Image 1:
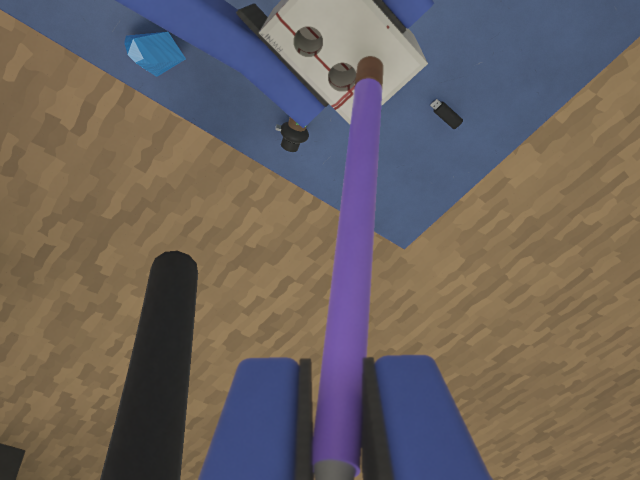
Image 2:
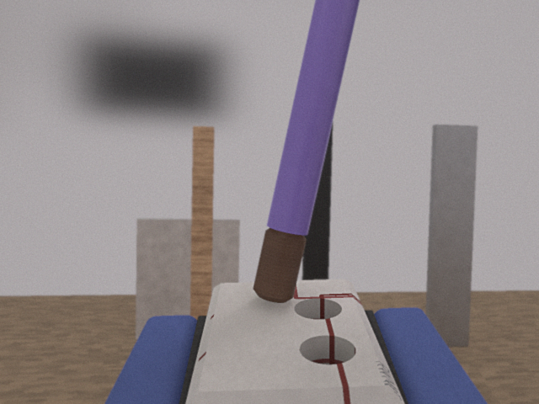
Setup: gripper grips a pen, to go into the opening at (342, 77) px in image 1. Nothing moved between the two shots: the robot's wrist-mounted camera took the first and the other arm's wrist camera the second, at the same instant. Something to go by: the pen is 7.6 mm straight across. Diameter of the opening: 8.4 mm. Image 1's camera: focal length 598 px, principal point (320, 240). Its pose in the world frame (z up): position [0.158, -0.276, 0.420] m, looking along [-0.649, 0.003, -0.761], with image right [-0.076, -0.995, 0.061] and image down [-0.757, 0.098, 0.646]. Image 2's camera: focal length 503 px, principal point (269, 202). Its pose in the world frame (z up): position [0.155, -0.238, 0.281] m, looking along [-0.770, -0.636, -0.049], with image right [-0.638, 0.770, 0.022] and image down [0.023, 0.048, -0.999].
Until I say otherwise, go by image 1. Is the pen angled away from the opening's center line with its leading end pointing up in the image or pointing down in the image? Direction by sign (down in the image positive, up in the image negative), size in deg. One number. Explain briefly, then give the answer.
Leading end at (370, 66)
50 mm back along its center line: (360, 180)
If it were straight, that would be at (379, 126)
The difference has a component of 57.8 px down in the image
At about 4.27 px/mm, that's 57.8 / 4.27 = 13.5 mm
Its tail end leans asin(13.5 / 50) = 16° that way, so its leading end points up in the image
So: -16
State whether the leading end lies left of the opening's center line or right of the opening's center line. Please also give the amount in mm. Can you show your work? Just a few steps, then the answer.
Leading end at (370, 66), opening at (342, 77)
Gap along the axis ≈ 0.9 mm
Pushed straight in, it lands at (370, 65)
Its miss has a component of 27.7 px right
Scale that way ≈ 3.48 px/mm
Offset = 27.7 / 3.48 = 8.0 mm
So: Right, 8.0 mm
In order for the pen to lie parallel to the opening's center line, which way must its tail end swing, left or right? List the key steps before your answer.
Leading end at (370, 66)
50 mm back along its center line: (360, 180)
If it were straight, that would be at (379, 126)
The difference has a component of 16.3 px left
At about 4.57 px/mm, that's 16.3 / 4.57 = 3.6 mm
Its tail end leans asin(3.6 / 50) = 4° that way, so its leading end points right
So: Right
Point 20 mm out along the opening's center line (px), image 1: (342, 98)
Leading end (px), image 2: (272, 297)
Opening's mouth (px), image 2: (317, 308)
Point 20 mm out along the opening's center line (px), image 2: (316, 198)
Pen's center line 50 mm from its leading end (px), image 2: (332, 22)
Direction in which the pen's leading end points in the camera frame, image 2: [-0.21, 0.97, 0.09]
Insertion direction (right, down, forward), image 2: [0.03, 0.97, 0.24]
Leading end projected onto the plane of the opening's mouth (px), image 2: (272, 302)
